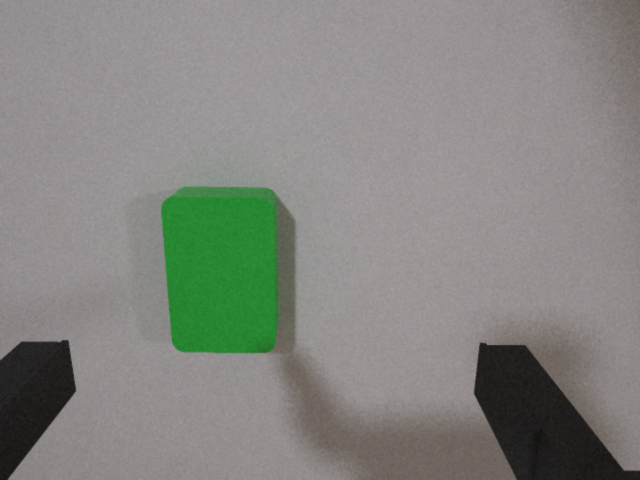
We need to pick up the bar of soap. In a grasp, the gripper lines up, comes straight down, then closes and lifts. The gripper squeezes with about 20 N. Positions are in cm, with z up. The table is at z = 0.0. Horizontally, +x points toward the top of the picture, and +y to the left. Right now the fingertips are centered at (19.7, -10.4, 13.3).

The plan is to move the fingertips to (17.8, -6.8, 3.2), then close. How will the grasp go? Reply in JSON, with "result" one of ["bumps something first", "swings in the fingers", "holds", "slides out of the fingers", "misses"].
{"result": "misses"}
